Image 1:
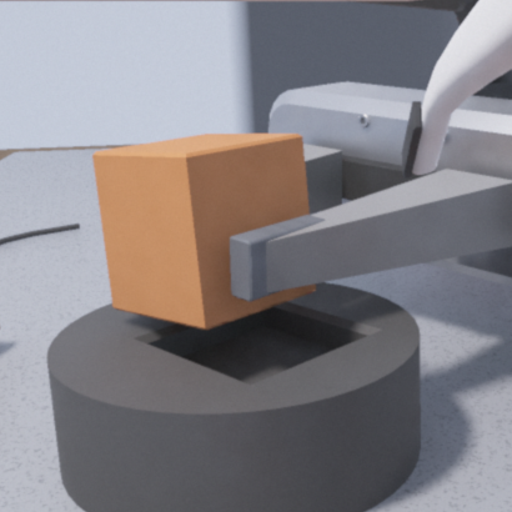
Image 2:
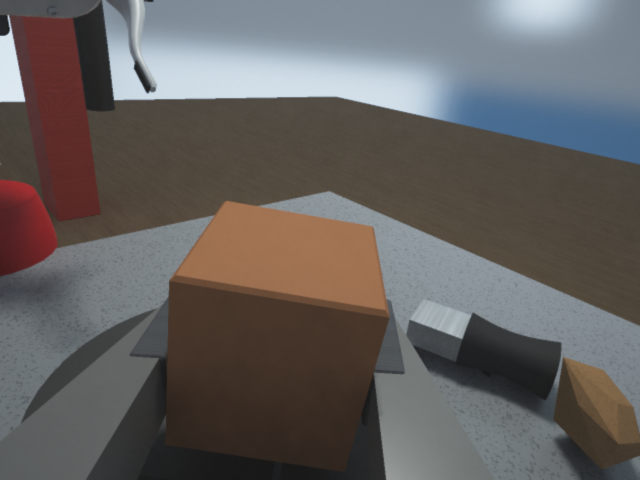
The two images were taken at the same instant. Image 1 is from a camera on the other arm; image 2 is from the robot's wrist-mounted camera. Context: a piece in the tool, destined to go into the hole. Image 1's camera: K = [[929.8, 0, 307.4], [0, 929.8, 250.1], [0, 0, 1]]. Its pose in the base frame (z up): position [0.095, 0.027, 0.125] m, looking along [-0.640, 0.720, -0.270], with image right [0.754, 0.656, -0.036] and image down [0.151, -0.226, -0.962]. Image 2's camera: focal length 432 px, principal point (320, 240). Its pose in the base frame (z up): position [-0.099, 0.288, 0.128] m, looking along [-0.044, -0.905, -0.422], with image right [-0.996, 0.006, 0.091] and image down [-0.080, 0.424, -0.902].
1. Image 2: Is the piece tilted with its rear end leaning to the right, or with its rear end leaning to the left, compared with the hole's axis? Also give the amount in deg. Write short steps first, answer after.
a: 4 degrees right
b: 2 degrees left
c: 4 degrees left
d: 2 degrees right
Leading end at (268, 393)
30 mm back along its center line: (283, 303)
If it were straight, that would be at (273, 301)
The difference has a component of 9.1 px to the right
At about 4.1 px/mm, that's 9.1 / 4.1 = 2.2 mm
Its rear end leans asin(2.2 / 30) = 4° that way, so its leading end points to the left
Answer: a

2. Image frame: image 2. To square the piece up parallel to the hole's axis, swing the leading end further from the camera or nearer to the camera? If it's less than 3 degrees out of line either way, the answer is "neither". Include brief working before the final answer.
If it were straight, the piece would be seen about 45° from end-on
It's seen about 44° from end-on
Its rear end leans 45 - 44 = 1° nearer to the camera, so its leading end points further from the camera
Answer: neither

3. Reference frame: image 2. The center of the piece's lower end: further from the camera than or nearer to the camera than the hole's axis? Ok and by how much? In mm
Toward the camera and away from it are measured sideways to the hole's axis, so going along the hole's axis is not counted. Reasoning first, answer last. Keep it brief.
Image 2: leading end at (268, 393), hole at (203, 401)
Image 1: leading end at (214, 301), hole at (257, 334)
Let g be the gap along the axis, d the offset away from image 2's camera, and s the offset to the right in image 2
s ≈ 17.6 mm
In image 2 it looks -0.2 mm out along the axis: 0.7 g + 0.71 d - 0.07 s = -0.2
In image 1 it looks 10.1 mm out along the axis: 0.94 g - 0.28 d + 0.21 s = 10.1
Solving: g = 5.6 mm, d = -4.1 mm
Answer: Nearer, 4.1 mm

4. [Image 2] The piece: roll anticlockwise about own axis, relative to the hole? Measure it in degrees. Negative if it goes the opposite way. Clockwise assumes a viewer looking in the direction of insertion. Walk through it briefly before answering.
Across its leading end, its midline runs from (196, 382) to (339, 404)
Matched to the hole, that would run from (197, 381) to (339, 406)
So it's rolled about 1° anticlockwise
Answer: +1

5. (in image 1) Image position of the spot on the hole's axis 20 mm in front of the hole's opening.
(253, 264)

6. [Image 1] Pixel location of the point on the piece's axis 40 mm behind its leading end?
(199, 163)

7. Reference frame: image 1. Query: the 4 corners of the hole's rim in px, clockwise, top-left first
(143, 337), (262, 297), (372, 330), (251, 380)

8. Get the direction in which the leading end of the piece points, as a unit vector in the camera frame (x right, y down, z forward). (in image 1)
[0.09, 0.97, 0.21]

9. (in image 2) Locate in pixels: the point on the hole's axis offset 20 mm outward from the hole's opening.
(202, 343)

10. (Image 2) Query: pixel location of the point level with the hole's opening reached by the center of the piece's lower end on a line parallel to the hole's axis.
(267, 408)

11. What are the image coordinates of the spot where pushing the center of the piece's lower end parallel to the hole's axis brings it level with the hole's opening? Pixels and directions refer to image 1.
(215, 319)
